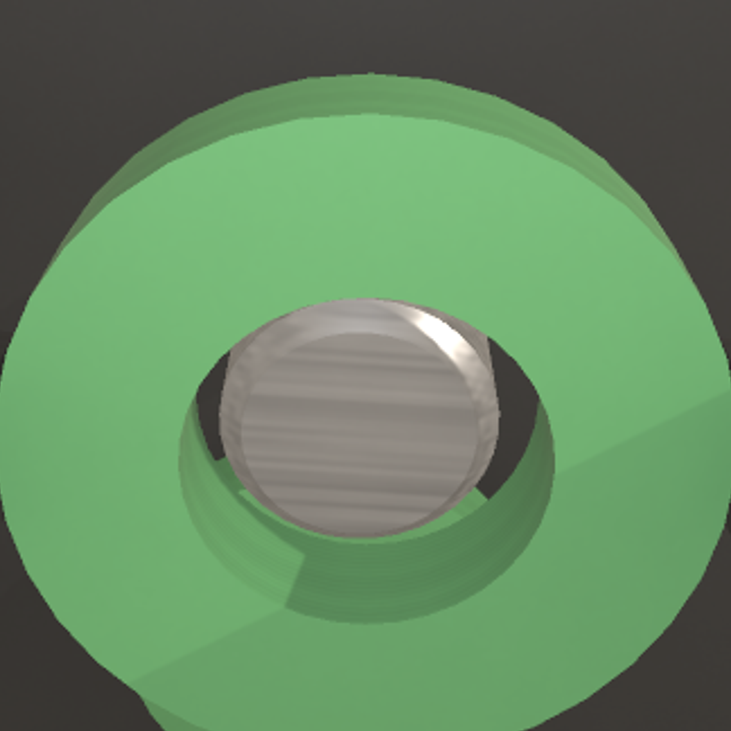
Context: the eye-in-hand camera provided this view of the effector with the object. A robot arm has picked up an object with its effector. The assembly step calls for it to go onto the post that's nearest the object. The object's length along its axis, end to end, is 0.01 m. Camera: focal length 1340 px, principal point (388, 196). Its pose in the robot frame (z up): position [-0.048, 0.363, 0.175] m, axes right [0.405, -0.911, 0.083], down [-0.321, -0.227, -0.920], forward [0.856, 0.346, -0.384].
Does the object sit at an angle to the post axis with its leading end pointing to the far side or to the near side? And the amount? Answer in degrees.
2° to the far side

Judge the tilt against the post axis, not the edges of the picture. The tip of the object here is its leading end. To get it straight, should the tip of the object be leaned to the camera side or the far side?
Lean it 2° to the camera side.

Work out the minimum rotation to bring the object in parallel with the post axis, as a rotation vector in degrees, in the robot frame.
[1, -2, 0]

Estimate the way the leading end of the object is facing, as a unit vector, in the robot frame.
[0.91, 0.41, -0.04]

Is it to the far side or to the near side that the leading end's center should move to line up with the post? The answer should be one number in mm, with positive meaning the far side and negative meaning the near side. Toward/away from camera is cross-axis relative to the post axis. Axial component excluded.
7

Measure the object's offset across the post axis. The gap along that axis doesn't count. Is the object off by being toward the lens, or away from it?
Toward the lens, 7 mm.

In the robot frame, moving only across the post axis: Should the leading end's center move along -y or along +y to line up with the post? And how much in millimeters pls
0 mm

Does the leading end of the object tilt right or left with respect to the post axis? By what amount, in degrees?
0°
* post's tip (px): (359, 436)
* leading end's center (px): (367, 399)
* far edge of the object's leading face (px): (364, 672)
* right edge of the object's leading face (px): (702, 402)
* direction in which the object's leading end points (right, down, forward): [-0.01, -0.35, 0.94]
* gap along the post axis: 6 mm
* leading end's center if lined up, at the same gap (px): (358, 479)
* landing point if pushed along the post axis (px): (367, 359)
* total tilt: 2°
